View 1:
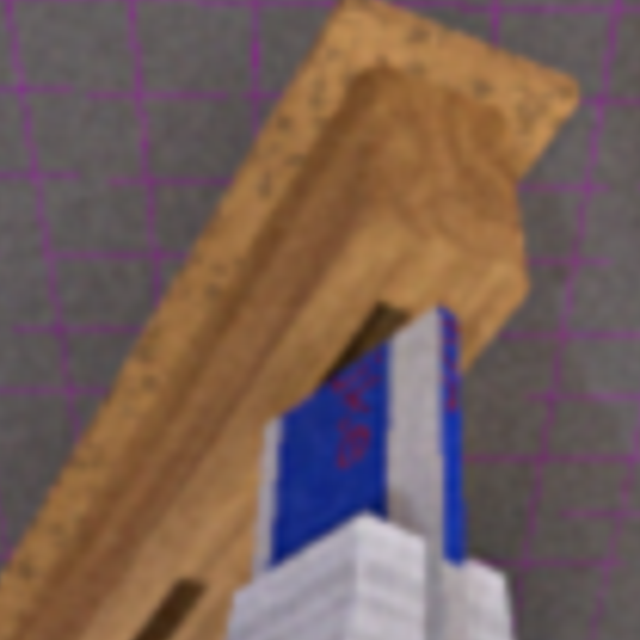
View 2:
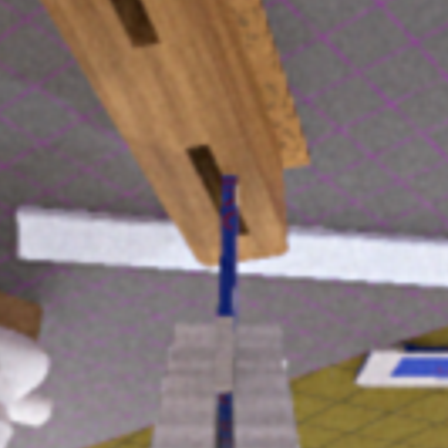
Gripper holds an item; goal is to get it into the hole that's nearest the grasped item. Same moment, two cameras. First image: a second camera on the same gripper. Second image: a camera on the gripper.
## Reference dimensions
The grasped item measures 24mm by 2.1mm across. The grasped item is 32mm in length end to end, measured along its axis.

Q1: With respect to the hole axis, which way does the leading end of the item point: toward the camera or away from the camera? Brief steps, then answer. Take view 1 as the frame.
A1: If it were straight, the item would be seen about 51° from end-on
It's seen about 55° from end-on
Its back end leans 55 - 51 = 4° away from the camera, so its leading end points toward the camera
=> toward
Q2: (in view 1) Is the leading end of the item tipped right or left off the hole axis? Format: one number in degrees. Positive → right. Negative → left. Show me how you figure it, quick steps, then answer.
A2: Leading end at (356, 372)
10 mm back along its center line: (353, 473)
If it were straight, that would be at (355, 468)
The difference has a component of 2.2 px left
At about 12.04 px/mm, that's 2.2 / 12.04 = 0.2 mm
Its back end leans asin(0.2 / 10) = 1° that way, so its leading end points right
=> 1
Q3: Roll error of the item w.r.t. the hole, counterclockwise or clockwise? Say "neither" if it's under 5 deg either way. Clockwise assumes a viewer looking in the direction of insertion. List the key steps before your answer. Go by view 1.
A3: Across its leading end, its midline runs from (347, 367) to (365, 376)
Matched to the hole, that would run from (346, 368) to (367, 375)
So it's rolled about 14° clockwise
=> clockwise
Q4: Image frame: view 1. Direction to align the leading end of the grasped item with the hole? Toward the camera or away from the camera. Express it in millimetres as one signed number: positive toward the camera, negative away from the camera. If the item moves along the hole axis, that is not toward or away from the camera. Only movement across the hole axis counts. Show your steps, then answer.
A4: View 1: leading end at (356, 372), hole at (333, 392)
View 2: leading end at (231, 222), hole at (220, 194)
Let g be the gap along the axis, d the offset away from view 1's camera, and s the offset to the right in view 1
s ≈ 2.1 mm
In view 1 it looks -1.8 mm out along the axis: 0.78 g + 0.62 d - 0.01 s = -1.8
In view 2 it looks 4.4 mm out along the axis: 0.83 g - 0.43 d + 0.36 s = 4.4
Solving: g = 1.8 mm, d = -5.1 mm
=> -5.1
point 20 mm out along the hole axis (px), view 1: (328, 594)
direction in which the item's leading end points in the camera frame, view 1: [0.00, -0.65, 0.76]
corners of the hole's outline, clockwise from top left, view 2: (184, 148), (208, 144), (250, 234), (230, 237)
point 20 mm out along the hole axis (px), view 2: (221, 318)
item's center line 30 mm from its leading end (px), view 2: (226, 416)
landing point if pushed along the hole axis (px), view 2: (230, 212)
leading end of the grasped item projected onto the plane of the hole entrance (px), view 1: (356, 356)
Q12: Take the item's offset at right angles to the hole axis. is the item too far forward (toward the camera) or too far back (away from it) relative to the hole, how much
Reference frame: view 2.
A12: too far back, 5.2 mm
